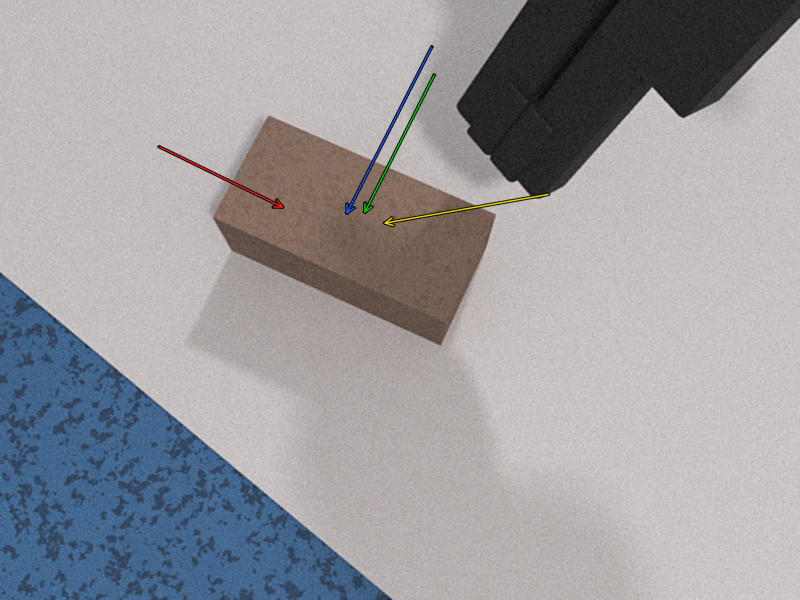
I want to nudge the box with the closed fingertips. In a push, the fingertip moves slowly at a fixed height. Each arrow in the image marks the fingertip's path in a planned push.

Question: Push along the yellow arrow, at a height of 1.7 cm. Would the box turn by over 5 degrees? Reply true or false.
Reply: true
